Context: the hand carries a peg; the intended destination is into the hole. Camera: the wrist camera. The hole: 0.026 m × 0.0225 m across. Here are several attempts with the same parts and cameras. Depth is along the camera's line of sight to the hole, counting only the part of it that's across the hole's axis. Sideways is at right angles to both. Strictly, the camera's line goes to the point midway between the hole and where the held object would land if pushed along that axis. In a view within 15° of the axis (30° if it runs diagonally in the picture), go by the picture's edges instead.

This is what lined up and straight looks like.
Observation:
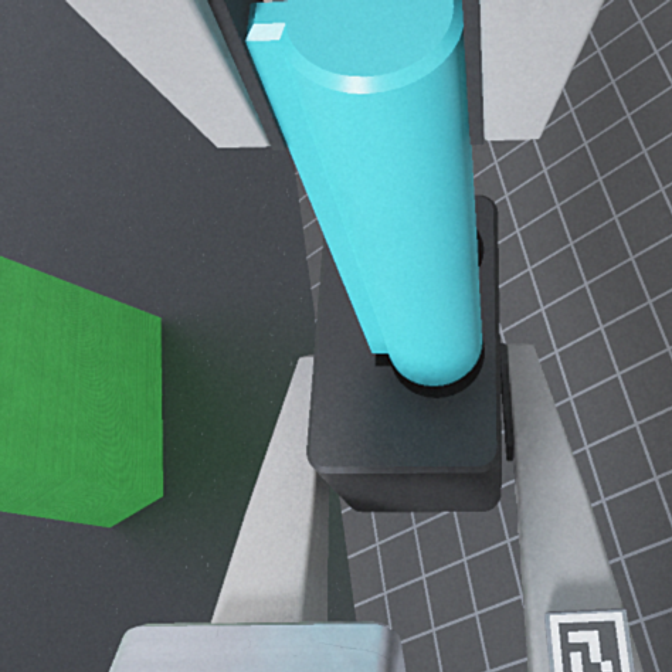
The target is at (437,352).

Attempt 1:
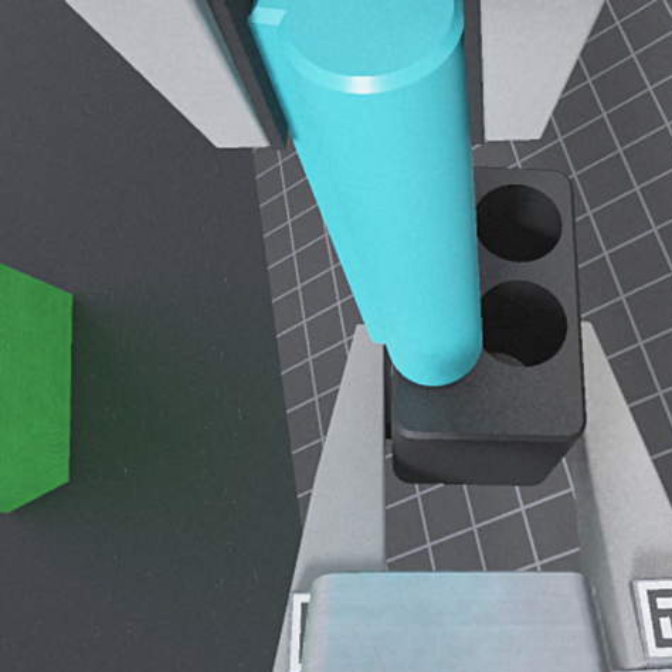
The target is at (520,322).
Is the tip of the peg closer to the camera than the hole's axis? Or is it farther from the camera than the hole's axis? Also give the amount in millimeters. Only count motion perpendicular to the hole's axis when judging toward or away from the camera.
Closer, 11.4 mm
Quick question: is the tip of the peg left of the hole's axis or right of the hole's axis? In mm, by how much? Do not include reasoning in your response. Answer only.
Left, 18.1 mm
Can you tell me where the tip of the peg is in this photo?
(435,343)
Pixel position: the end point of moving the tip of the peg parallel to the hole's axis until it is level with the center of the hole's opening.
(434,347)
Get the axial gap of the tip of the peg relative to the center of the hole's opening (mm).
2.7 mm

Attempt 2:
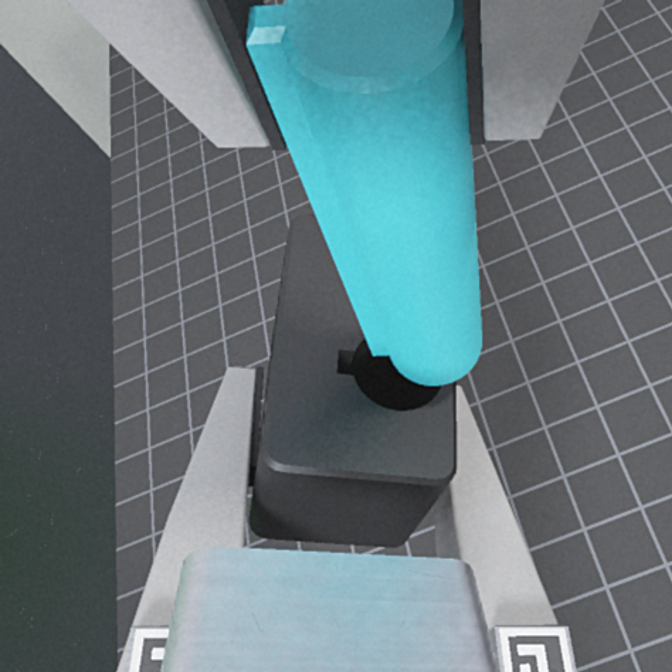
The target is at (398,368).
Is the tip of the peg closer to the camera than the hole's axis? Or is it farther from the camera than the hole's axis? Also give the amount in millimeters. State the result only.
Farther, 2.1 mm
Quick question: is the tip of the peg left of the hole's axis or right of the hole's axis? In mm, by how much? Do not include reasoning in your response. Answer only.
Right, 5.3 mm
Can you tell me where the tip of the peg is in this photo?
(435,343)
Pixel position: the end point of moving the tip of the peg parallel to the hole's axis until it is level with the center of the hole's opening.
(421,371)
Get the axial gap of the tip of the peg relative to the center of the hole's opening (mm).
13.9 mm

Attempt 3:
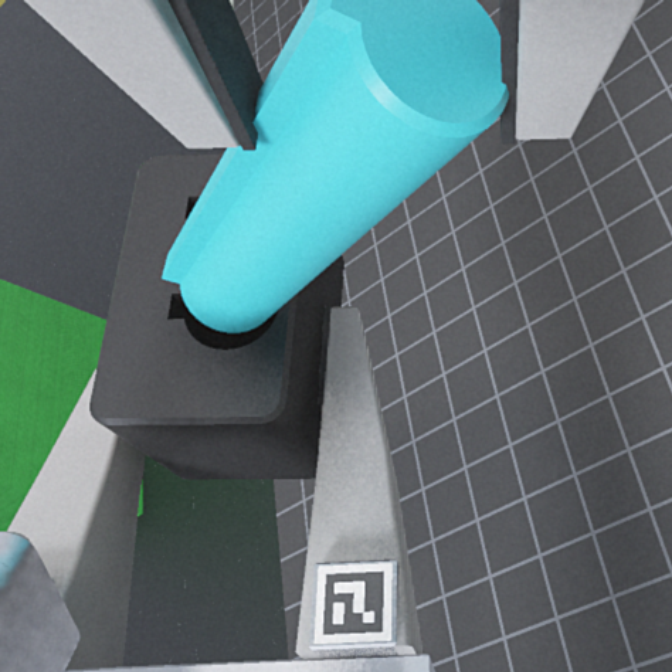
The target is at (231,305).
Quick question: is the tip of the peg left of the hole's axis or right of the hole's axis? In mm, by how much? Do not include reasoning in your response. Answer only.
Right, 2.0 mm
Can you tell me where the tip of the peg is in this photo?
(229,286)
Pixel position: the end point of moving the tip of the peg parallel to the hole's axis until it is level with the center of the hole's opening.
(241,304)
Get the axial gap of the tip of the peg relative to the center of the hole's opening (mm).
9.0 mm

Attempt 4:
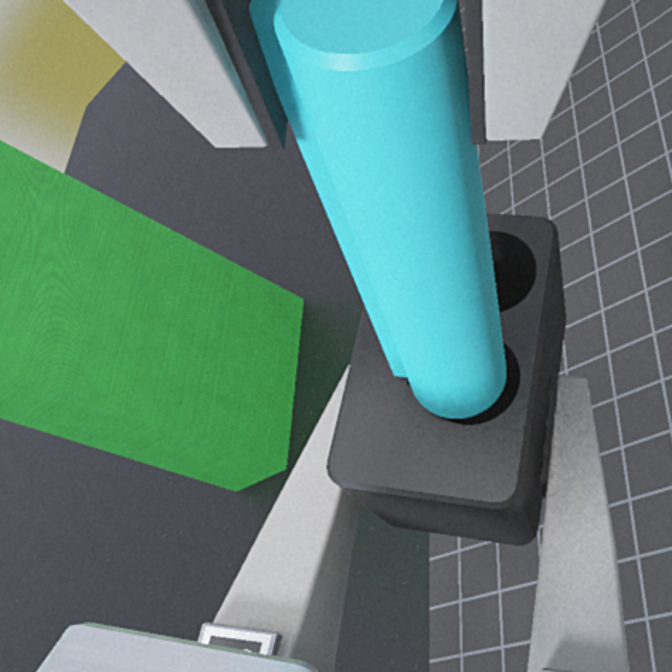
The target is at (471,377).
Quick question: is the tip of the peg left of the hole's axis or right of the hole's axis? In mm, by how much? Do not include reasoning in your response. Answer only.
Left, 2.4 mm
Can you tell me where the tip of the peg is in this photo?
(458,376)
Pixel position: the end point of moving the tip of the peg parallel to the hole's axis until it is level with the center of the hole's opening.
(461,380)
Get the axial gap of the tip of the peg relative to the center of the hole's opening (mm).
3.1 mm

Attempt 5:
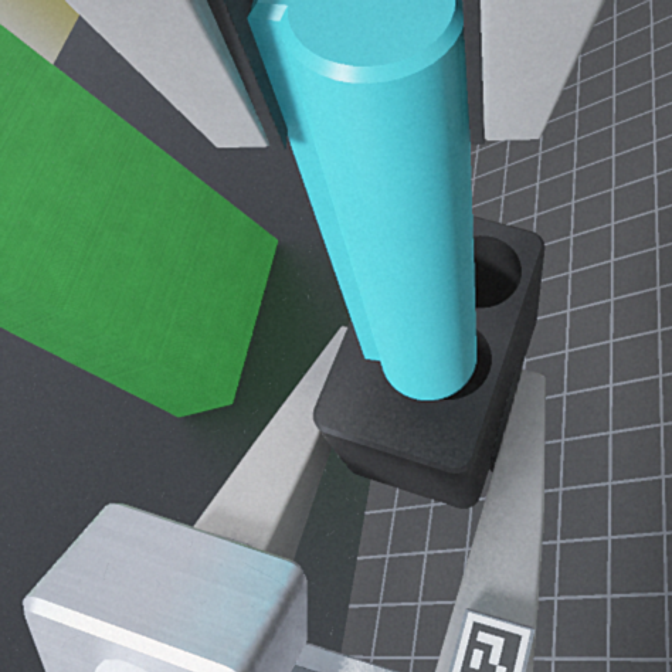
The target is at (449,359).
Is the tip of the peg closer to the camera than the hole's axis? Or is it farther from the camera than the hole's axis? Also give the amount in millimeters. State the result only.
Closer, 9.4 mm
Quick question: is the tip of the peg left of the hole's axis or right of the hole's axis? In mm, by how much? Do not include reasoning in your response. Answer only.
Left, 4.7 mm
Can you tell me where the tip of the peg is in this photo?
(429,357)
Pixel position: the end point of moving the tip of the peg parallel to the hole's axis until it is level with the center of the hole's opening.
(438,396)
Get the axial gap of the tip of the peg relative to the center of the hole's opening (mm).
27.8 mm

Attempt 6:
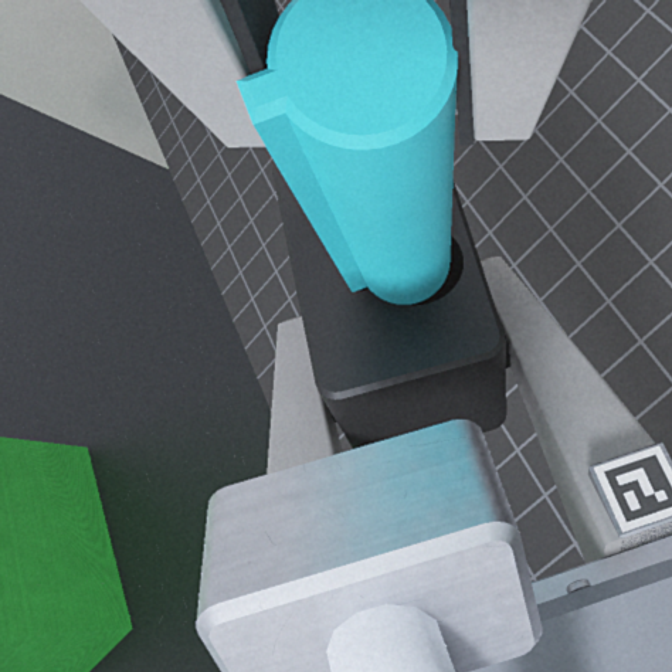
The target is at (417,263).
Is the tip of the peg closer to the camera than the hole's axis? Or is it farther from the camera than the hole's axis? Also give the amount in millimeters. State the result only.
Closer, 0.3 mm
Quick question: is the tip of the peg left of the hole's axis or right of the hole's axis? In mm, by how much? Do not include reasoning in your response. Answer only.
Left, 2.8 mm
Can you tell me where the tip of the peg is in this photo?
(404,260)
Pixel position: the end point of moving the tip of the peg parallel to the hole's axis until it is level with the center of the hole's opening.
(406,267)
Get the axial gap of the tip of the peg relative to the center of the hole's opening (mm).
3.2 mm
